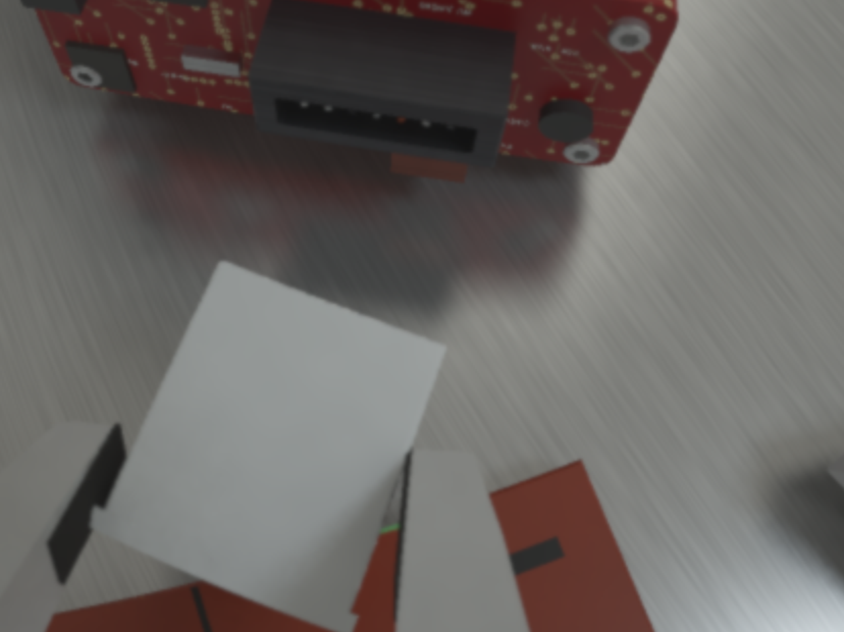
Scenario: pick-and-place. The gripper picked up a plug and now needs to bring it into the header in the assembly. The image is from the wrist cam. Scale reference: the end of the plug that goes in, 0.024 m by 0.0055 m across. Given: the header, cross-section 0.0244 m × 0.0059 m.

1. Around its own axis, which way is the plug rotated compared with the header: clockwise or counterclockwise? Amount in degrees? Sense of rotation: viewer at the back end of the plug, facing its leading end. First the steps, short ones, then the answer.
Across its leading end, its midline runs from [222, 267] to [444, 352]
Matched to the header, that would run from [223, 269] to [445, 351]
So it's rolled about 2° clockwise
Final answer: clockwise, 2 deg

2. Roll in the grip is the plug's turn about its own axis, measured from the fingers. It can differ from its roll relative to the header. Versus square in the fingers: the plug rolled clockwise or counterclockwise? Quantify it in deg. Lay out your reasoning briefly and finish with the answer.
Across its leading end, its midline runs from [222, 267] to [444, 352]
Square in the fingers, that would run from [224, 273] to [445, 348]
So it's rolled about 7° clockwise
Final answer: clockwise, 7 deg

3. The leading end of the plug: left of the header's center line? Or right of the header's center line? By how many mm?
left, 0.8 mm

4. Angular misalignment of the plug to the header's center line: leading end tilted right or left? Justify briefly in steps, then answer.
Leading end at [331, 310]
20 mm back along its center line: [255, 494]
If it were straight, that would be at [295, 506]
The difference has a component of 42.1 px left
At about 10.79 px/mm, that's 42.1 / 10.79 = 3.9 mm
Its back end leans asin(3.9 / 20) = 11° that way, so its leading end points right
Final answer: right

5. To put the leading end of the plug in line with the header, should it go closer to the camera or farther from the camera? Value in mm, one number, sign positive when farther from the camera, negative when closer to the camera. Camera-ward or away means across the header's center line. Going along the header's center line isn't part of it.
+6.3

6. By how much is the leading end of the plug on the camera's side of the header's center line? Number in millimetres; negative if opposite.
+6.3

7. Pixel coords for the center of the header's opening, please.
[374, 126]

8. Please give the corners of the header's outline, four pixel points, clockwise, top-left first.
[273, 97], [478, 128], [472, 154], [277, 123]

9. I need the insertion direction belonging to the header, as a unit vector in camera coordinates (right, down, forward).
[0.12, -0.82, 0.56]

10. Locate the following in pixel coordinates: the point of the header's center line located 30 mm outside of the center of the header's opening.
[329, 365]

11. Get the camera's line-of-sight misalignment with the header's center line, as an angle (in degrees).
58 deg

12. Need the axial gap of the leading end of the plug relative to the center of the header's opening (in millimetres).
26.1 mm

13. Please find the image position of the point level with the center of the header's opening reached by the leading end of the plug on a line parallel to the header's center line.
[373, 96]

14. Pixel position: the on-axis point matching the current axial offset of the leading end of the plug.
[335, 331]
